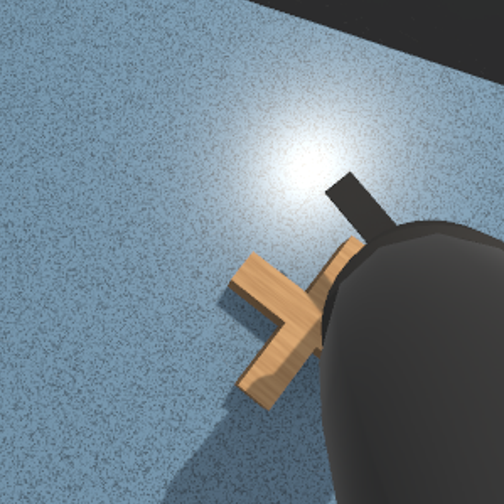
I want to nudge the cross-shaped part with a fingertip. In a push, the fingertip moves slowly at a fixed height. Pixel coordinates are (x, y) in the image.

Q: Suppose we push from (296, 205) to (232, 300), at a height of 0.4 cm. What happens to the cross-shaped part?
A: It slides, and turns counterclockwise by about 40° (seen from above).
